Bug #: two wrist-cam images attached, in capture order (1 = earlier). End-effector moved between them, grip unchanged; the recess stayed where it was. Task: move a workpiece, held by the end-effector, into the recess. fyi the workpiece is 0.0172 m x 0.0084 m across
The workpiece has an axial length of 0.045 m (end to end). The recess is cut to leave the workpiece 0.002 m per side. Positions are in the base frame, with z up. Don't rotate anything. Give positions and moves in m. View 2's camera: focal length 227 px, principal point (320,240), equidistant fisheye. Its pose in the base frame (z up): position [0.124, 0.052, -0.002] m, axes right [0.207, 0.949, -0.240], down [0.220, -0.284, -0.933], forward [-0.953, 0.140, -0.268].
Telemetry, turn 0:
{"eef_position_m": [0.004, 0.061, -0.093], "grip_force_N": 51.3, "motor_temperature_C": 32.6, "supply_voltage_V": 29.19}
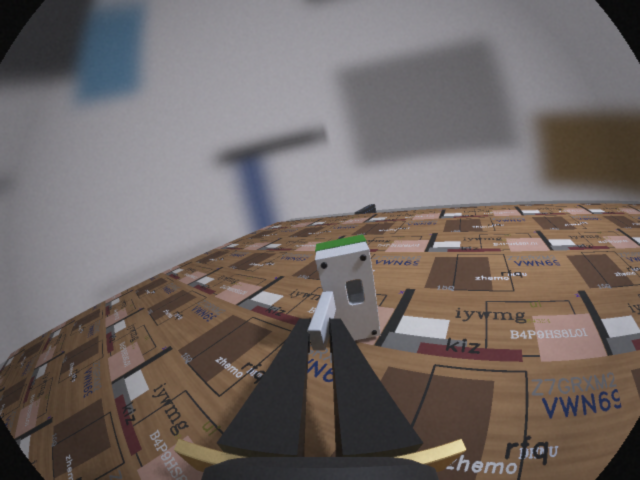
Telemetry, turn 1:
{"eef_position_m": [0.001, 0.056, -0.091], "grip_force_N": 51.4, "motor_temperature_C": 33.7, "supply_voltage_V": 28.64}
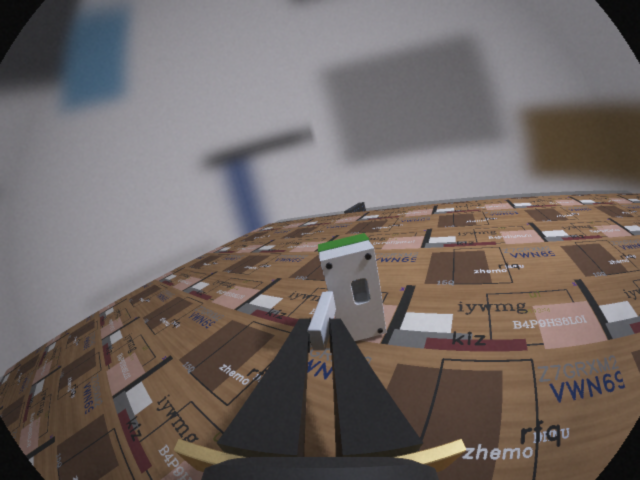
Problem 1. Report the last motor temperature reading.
33.7 C
